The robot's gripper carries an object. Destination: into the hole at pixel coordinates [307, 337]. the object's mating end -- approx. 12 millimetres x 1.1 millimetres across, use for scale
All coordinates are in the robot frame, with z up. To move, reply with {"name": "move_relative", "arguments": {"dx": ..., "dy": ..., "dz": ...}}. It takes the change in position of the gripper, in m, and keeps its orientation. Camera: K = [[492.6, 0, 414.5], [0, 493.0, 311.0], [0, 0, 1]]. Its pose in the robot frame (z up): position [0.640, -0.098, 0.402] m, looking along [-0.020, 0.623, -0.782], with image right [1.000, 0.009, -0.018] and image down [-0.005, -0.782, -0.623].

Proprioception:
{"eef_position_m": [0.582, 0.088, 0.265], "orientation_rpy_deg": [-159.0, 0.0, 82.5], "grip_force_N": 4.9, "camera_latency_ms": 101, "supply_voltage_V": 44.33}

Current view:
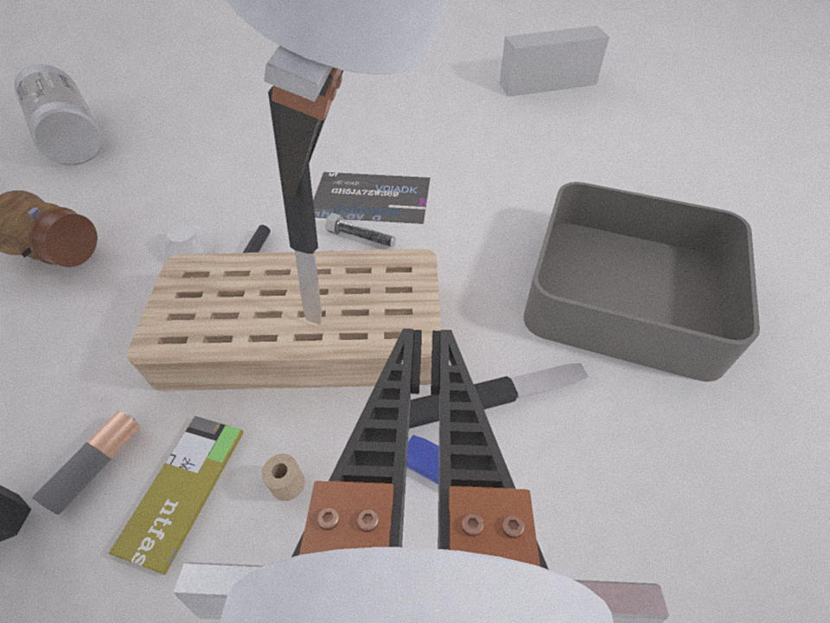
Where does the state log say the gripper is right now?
[0.582, 0.088, 0.265]
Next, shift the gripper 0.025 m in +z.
{"name": "move_relative", "arguments": {"dx": 0.000, "dy": 0.000, "dz": 0.025}}
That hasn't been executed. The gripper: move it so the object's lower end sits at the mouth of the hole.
{"name": "move_relative", "arguments": {"dx": -0.002, "dy": -0.008, "dz": -0.002}}
